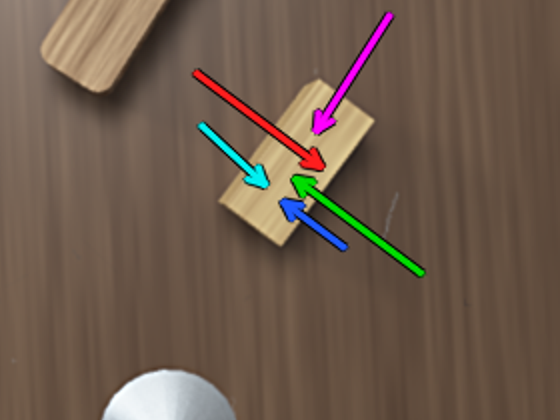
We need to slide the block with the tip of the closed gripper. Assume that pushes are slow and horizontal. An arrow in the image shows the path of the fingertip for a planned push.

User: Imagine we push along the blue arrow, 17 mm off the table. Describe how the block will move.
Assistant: It slides, and turns clockwise by about 25° (seen from above).

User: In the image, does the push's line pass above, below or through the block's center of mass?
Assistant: Below it

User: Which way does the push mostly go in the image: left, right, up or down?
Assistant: left

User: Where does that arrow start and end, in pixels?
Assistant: From (344, 247) to (284, 202)
